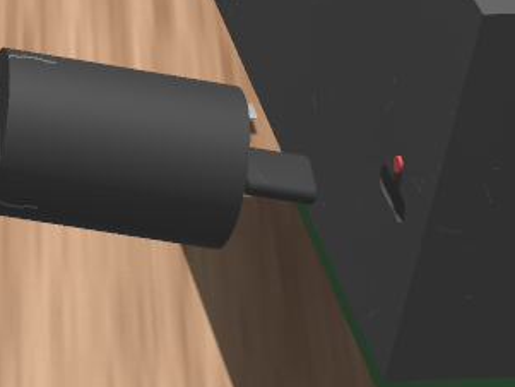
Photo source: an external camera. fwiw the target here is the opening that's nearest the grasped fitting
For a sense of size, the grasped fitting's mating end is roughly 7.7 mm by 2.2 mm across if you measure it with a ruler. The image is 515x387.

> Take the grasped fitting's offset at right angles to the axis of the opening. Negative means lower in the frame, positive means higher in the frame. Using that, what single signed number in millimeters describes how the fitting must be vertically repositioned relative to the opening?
-1.7 mm

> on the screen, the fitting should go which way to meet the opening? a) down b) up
a

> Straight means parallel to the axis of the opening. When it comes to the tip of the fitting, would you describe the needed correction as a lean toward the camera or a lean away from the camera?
Away

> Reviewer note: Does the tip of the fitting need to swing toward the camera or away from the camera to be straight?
The tip needs to swing 2° away from the camera.

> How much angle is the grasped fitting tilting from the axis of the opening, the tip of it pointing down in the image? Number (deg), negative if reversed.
10

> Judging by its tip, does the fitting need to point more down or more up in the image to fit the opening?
up

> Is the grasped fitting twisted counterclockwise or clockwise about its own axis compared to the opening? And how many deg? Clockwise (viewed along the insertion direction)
1° clockwise

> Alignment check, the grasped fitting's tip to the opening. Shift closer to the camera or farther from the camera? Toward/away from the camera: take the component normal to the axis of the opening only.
farther

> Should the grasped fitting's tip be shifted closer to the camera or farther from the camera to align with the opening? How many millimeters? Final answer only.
3.2 mm farther
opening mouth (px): (392, 193)
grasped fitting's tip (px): (310, 180)
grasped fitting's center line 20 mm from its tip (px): (143, 153)
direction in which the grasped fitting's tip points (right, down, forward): [0.98, 0.17, 0.11]
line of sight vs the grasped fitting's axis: 73°
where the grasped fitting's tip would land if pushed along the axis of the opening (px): (401, 178)
